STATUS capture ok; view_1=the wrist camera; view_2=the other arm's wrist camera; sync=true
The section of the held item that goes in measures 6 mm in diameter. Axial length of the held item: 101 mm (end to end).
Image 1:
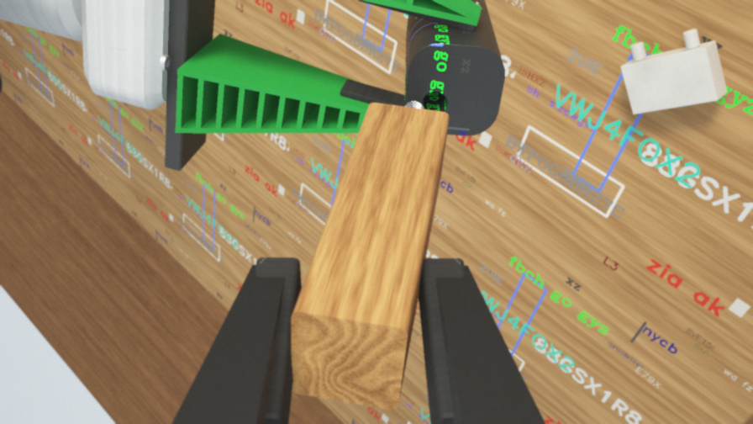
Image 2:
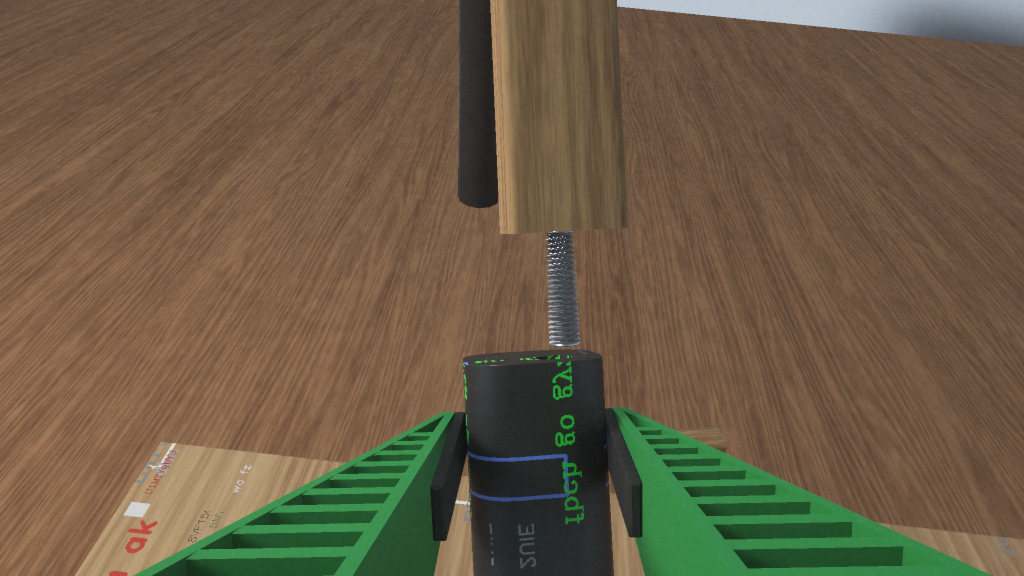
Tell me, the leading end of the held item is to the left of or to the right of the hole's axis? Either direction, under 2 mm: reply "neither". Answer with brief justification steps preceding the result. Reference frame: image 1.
Leading end at [414, 110], hole at [434, 103]
Gap along the axis ≈ 2.9 mm
Pushed straight in, it lands at [414, 105]
Its miss has a component of 20.7 px to the left
Scale that way ≈ 3.48 px/mm
Offset = 20.7 / 3.48 = 5.9 mm
Final answer: left

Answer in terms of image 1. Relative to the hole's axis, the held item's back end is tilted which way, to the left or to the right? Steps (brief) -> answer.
Leading end at [414, 110]
50 mm back along its center line: [389, 201]
If it were straight, that would be at [414, 206]
The difference has a component of 24.5 px to the left
At about 4.45 px/mm, that's 24.5 / 4.45 = 5.5 mm
Its back end leans asin(5.5 / 50) = 6° that way, so its leading end points to the right
Final answer: left

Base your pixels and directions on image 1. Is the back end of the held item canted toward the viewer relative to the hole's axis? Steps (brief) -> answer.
Leading end at [414, 110]
50 mm back along its center line: [389, 201]
If it were straight, that would be at [414, 206]
The difference has a component of 5.8 px toward the viewer
At about 3.73 px/mm, that's 5.8 / 3.73 = 1.6 mm
Its back end leans asin(1.6 / 50) = 2° that way, so its leading end points away from the viewer
Final answer: yes
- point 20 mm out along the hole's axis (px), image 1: [436, 135]
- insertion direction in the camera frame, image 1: [0.04, -0.56, 0.83]
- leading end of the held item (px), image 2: [565, 344]
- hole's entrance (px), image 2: [553, 357]
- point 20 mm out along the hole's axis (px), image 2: [548, 256]
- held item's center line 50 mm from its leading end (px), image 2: [552, 71]
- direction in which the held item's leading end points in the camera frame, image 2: [0.06, 0.99, 0.11]
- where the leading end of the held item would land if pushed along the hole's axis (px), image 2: [565, 359]
